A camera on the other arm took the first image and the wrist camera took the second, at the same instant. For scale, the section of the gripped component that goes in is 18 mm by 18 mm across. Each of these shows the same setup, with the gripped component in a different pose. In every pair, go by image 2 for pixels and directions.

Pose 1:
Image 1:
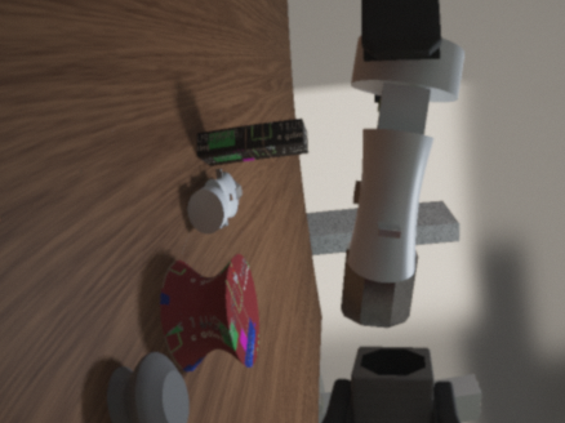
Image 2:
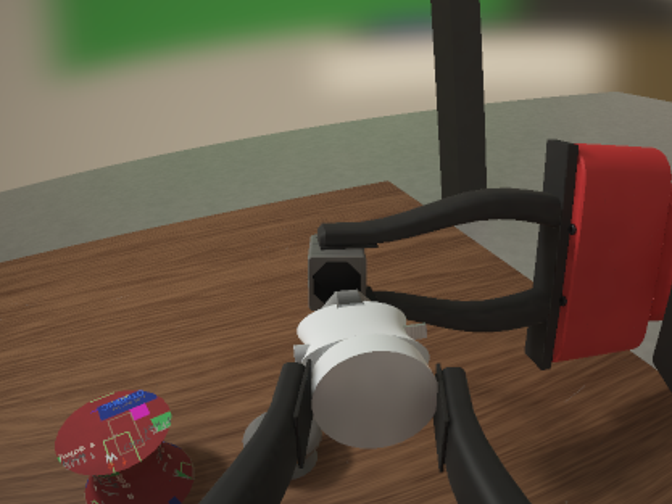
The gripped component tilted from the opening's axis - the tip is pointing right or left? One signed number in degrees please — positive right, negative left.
-4
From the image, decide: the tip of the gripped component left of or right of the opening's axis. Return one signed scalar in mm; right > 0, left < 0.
3.3
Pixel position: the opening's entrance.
[337, 284]
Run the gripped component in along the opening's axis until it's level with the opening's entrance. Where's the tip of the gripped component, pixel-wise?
[346, 296]

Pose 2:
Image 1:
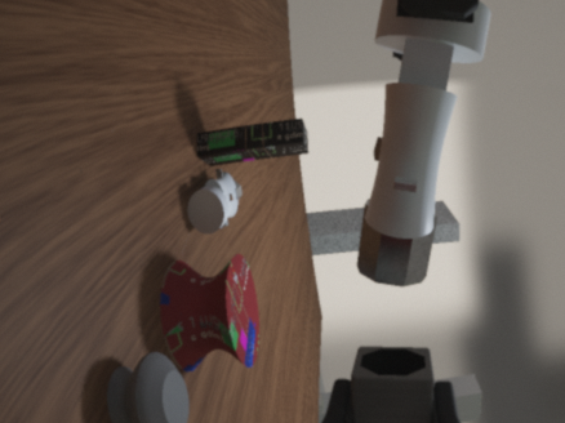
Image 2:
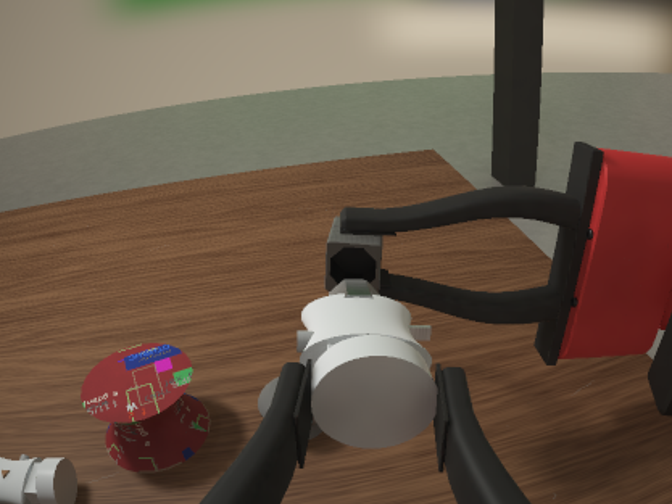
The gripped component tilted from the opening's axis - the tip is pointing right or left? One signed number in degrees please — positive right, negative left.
-7
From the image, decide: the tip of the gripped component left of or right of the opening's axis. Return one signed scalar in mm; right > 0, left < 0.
2.0
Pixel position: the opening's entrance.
[352, 268]
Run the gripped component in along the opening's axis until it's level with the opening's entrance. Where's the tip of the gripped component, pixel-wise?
[357, 271]

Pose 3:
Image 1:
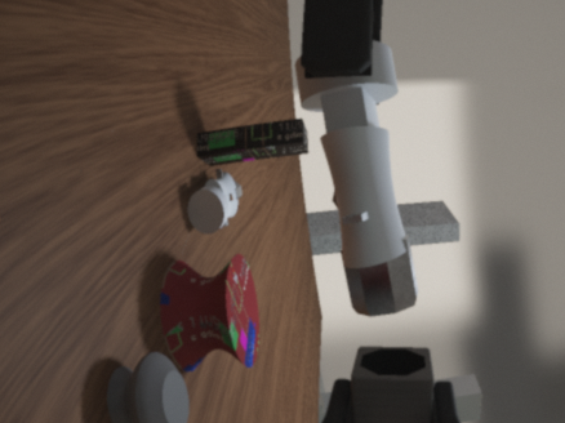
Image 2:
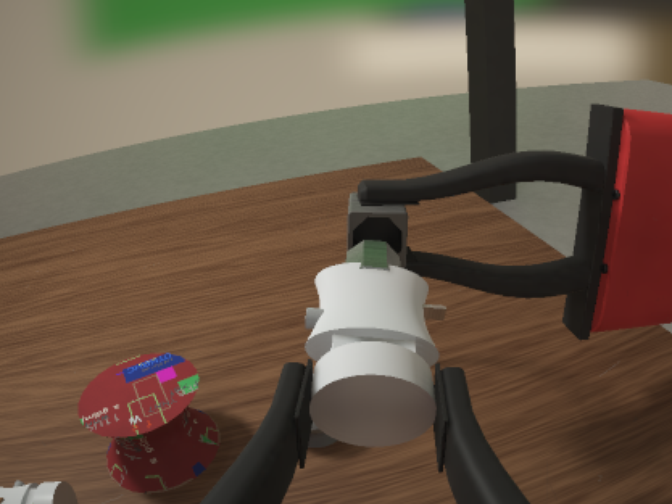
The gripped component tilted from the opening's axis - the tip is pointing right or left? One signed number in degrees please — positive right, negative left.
2
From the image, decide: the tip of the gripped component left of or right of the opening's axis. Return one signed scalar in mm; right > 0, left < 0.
-2.4
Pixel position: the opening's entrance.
[377, 240]
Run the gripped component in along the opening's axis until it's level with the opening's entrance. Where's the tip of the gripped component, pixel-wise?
[371, 245]

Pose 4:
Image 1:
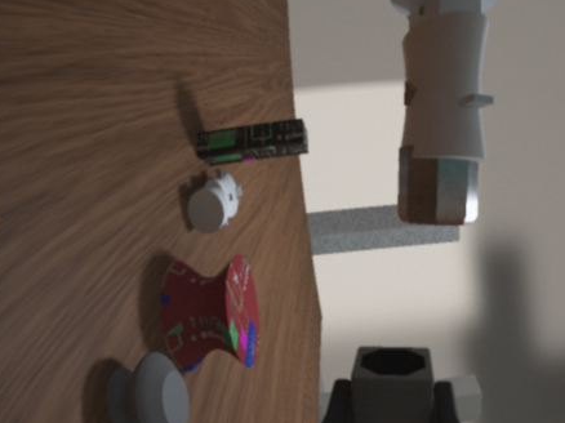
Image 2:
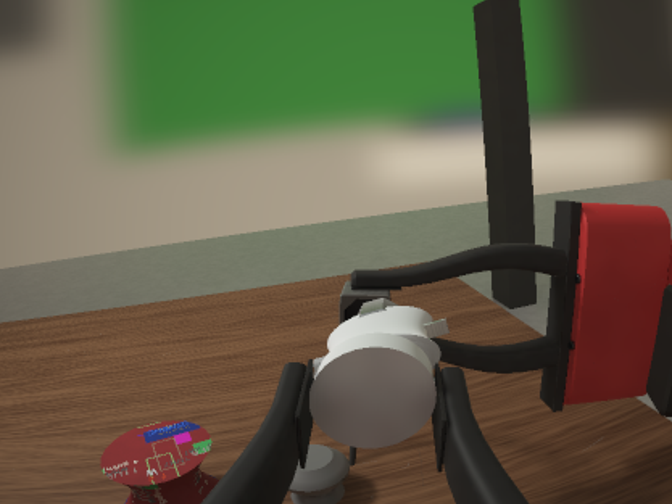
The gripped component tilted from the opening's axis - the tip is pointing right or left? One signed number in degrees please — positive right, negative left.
1
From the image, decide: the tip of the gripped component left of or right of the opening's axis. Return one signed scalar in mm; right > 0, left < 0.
7.8
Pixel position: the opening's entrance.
[364, 319]
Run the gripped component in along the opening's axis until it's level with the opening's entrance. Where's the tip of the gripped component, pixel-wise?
[382, 297]

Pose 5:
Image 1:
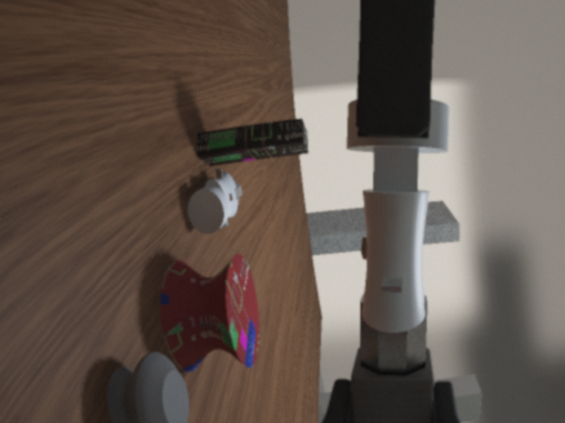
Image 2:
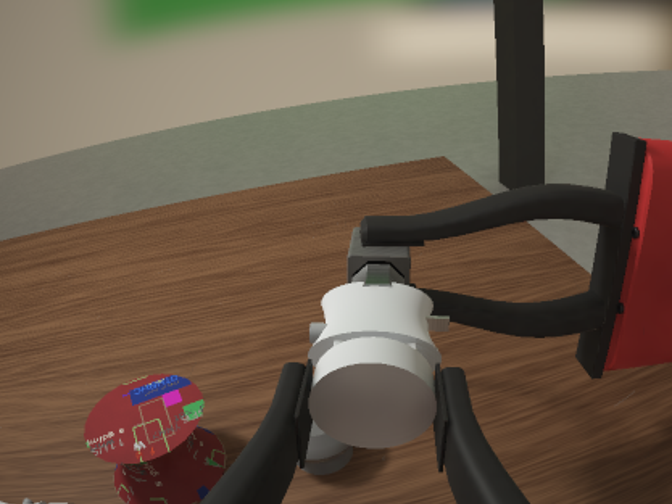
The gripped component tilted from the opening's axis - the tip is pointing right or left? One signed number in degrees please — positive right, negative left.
0
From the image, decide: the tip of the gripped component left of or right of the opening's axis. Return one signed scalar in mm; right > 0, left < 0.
0.0
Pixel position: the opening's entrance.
[378, 285]
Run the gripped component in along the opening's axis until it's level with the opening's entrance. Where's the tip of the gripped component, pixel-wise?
[378, 285]

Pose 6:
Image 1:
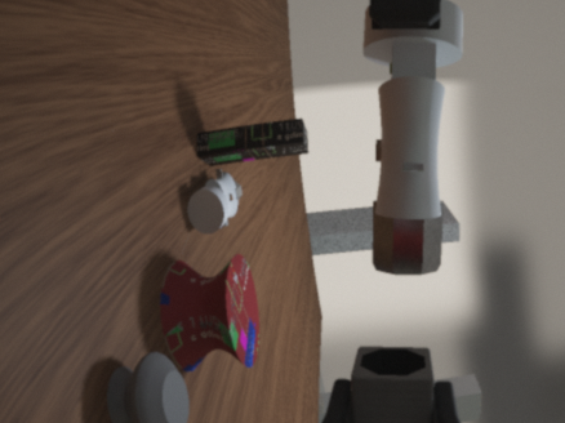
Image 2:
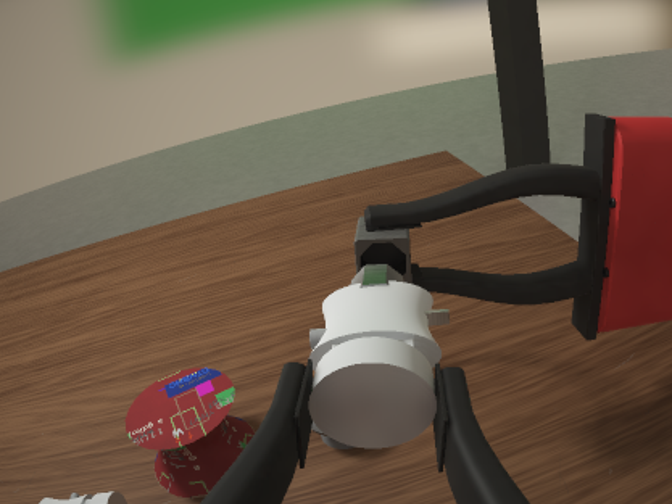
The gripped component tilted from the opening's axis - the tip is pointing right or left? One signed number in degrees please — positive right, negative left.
0
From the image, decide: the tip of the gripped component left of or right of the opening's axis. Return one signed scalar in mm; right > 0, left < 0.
-1.5
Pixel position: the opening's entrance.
[383, 264]
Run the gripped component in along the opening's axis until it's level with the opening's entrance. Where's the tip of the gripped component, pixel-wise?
[379, 257]
